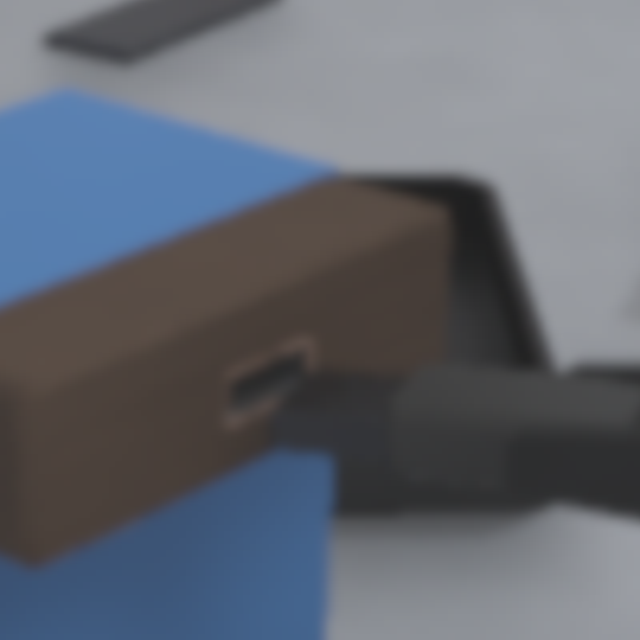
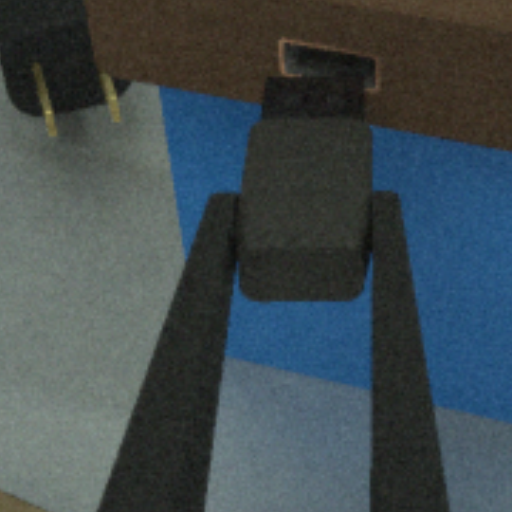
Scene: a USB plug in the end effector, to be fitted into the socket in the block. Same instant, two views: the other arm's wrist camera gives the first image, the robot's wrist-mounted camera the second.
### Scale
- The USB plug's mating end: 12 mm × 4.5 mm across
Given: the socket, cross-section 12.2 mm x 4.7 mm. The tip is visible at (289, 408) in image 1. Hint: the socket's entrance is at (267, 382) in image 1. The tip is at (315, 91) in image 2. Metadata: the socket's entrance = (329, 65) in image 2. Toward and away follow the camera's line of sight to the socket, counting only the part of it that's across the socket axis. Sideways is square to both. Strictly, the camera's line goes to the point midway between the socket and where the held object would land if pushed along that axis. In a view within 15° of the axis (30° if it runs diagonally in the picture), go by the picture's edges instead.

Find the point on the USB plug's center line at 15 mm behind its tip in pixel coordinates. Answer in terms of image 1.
(435, 421)

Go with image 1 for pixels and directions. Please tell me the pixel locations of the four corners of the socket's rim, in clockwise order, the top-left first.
(227, 378), (306, 342), (305, 385), (226, 422)

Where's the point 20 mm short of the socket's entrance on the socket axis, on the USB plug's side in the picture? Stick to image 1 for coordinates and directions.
(428, 438)

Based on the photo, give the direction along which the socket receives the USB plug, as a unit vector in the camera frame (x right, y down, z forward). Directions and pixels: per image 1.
[-0.76, -0.31, 0.57]

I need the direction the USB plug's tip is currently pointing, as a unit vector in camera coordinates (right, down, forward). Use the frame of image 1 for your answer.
[-0.93, -0.10, 0.35]

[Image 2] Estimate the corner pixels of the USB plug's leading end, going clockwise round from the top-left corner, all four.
(265, 75), (364, 75), (365, 106), (267, 106)

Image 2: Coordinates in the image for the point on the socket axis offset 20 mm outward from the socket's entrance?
(265, 162)

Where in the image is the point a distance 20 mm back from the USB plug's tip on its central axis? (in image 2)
(308, 185)

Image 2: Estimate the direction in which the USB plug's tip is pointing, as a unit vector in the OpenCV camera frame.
[-0.05, -0.51, 0.86]

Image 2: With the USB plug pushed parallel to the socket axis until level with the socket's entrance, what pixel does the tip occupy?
(325, 75)

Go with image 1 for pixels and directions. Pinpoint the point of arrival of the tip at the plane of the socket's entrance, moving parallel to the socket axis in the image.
(263, 399)

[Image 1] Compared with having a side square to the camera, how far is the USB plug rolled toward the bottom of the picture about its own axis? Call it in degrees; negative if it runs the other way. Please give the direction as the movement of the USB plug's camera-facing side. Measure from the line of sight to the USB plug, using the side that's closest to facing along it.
22

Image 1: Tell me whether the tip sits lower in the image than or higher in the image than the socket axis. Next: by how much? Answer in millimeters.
1.7 mm lower

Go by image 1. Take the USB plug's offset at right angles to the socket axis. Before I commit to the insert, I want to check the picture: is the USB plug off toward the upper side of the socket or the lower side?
It's off toward the lower side in the picture.

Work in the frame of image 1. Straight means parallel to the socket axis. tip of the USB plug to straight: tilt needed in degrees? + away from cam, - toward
+15°

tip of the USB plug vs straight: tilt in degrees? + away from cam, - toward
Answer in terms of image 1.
-15°

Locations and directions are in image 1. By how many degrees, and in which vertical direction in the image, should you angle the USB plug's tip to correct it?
14° up

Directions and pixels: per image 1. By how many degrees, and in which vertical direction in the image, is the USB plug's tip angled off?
14° down

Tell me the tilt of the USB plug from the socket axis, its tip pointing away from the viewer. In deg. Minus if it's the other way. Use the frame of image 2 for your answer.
14
